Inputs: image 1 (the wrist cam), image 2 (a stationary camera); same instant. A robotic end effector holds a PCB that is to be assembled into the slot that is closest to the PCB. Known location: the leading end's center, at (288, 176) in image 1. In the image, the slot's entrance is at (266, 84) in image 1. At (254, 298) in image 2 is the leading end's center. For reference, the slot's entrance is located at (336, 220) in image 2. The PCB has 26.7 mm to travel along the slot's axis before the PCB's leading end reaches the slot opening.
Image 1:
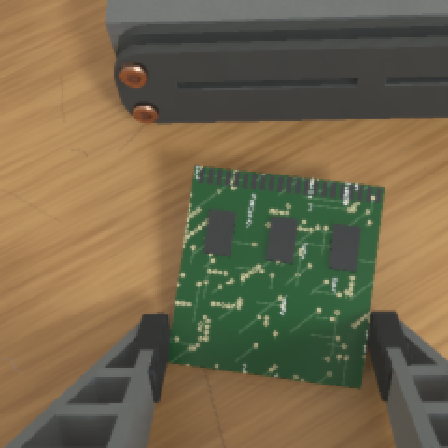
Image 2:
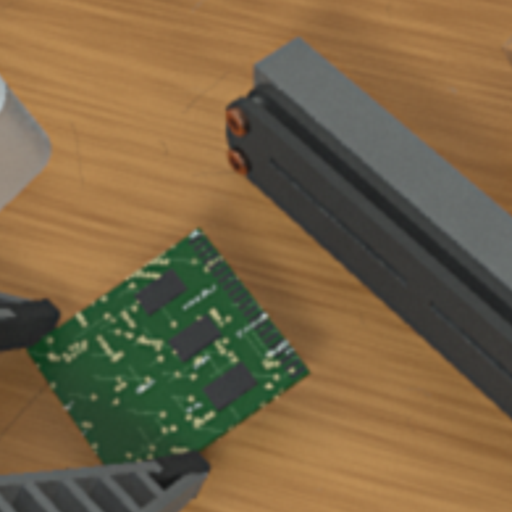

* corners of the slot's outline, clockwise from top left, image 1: (177, 83), (356, 79), (355, 85), (178, 89)
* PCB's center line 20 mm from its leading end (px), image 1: (277, 263)
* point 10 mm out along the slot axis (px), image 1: (266, 117)
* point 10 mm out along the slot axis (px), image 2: (300, 244)
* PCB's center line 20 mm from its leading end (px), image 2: (175, 354)
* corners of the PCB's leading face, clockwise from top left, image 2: (200, 227), (309, 369), (310, 372), (202, 231)
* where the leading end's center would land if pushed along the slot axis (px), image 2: (351, 233)
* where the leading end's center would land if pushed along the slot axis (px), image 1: (285, 83)
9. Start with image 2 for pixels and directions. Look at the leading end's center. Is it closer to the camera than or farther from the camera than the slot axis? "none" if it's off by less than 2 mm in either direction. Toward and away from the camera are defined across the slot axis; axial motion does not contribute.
closer
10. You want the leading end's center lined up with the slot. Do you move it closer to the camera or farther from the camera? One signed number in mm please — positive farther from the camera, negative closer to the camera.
2.6
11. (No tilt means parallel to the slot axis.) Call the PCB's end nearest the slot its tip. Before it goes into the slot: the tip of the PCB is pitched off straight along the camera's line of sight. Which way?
Toward the lens
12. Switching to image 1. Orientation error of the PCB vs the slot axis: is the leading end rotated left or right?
right
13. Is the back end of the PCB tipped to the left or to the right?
left
